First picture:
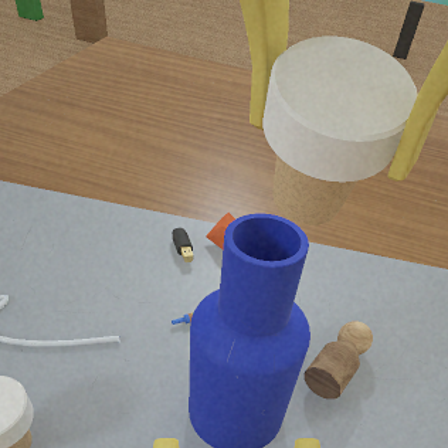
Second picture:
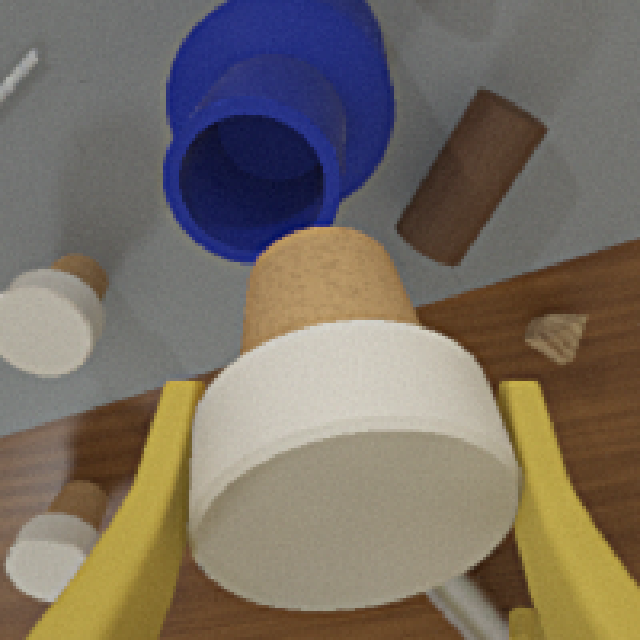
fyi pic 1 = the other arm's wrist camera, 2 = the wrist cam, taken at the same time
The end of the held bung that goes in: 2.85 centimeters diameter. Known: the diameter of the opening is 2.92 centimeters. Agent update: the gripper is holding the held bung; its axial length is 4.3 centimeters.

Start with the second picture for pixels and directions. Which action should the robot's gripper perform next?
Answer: Tilt the held bung's rear end 11° left and 11° closer to the camera, pivoting on its leading end. Move the held bung 16.3 mm left and 2.8 mm closer to the camera. Then guide it straight in.
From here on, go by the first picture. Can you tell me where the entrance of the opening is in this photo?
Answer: [266, 238]
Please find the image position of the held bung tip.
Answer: [307, 196]
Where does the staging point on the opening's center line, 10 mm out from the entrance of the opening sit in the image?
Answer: [270, 218]
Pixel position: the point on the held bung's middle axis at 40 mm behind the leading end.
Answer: [342, 93]
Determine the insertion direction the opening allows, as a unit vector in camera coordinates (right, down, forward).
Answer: [-0.09, 0.63, 0.77]
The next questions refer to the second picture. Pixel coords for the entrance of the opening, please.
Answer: [252, 185]
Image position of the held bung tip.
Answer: [322, 285]
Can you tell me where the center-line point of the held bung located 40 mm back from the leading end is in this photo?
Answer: [357, 506]
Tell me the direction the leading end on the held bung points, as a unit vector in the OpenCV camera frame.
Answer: [-0.14, -0.60, 0.79]
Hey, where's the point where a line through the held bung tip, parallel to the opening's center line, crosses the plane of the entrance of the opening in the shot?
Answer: [328, 216]
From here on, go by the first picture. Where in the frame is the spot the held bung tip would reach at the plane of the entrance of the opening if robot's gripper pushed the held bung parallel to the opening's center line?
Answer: [291, 261]
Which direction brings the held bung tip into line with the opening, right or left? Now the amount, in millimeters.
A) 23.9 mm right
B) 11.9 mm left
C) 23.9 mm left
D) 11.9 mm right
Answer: B
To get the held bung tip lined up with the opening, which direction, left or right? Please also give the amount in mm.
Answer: left, 11.9 mm
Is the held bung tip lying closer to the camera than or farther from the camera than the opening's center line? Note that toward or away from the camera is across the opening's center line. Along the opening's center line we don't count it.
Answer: closer
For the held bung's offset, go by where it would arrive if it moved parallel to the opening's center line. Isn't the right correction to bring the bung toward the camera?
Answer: No
